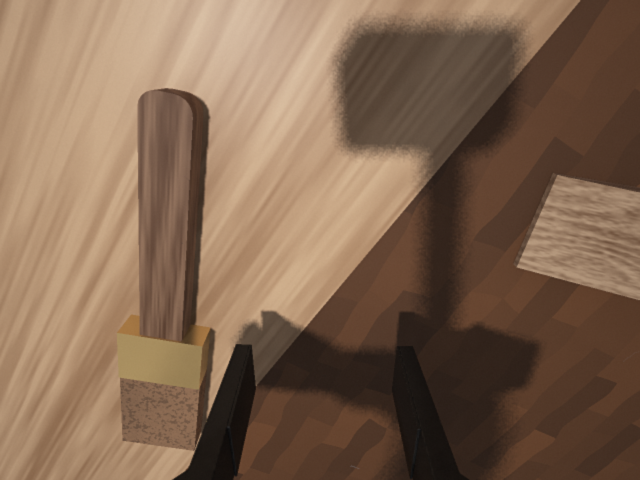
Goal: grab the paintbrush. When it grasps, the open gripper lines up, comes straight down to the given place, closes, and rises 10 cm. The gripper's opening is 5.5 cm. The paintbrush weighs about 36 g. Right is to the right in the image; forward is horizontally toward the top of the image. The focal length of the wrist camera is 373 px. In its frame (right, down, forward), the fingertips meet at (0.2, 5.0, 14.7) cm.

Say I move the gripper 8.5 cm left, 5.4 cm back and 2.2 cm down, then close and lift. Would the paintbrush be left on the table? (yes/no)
no

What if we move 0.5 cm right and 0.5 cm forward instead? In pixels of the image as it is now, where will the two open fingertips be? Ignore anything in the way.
(265, 357) and (408, 358)

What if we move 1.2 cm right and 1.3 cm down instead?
(287, 344) and (417, 346)

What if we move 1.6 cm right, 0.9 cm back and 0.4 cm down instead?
(296, 376) and (430, 377)

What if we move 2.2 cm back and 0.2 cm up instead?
(257, 410) and (390, 412)
